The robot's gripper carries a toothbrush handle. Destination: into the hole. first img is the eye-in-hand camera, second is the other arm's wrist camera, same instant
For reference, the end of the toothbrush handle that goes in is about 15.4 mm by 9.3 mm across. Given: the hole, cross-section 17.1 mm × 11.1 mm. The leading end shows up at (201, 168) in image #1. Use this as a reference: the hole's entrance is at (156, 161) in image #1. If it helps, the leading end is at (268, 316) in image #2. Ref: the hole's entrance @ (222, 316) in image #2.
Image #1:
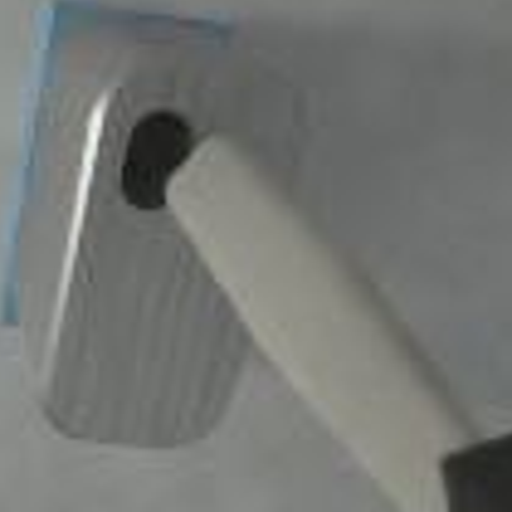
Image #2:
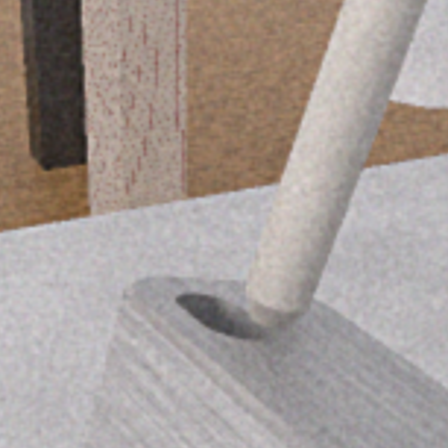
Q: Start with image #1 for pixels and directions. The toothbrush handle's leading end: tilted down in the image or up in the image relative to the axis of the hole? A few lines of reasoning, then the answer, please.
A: Leading end at (201, 168)
50 mm back along its center line: (290, 281)
If it were straight, that would be at (294, 262)
The difference has a component of 19.8 px down in the image
At about 7.46 px/mm, that's 19.8 / 7.46 = 2.7 mm
Its back end leans asin(2.7 / 50) = 3° that way, so its leading end points up in the image
So: up

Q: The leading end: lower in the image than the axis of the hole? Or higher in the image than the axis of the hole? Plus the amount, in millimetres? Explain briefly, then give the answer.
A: Leading end at (201, 168), hole at (156, 161)
Gap along the axis ≈ 0.4 mm
Pushed straight in, it lands at (200, 168)
Its miss has a component of 7.2 px down in the image
Scale that way ≈ 5.96 px/mm
Offset = 7.2 / 5.96 = 1.2 mm
So: 1.2 mm lower

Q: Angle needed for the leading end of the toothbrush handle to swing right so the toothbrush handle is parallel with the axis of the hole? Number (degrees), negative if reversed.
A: 0

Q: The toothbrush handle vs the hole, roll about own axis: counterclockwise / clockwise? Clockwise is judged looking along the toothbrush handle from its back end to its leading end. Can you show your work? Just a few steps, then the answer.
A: Across its leading end, its midline runs from (181, 189) to (221, 148)
Matched to the hole, that would run from (194, 194) to (208, 142)
So it's rolled about 33° clockwise
So: clockwise

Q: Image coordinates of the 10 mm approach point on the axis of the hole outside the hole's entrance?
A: (169, 176)

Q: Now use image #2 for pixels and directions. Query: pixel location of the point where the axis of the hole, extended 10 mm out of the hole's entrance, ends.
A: (242, 250)

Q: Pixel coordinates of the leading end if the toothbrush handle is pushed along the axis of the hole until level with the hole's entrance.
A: (268, 318)
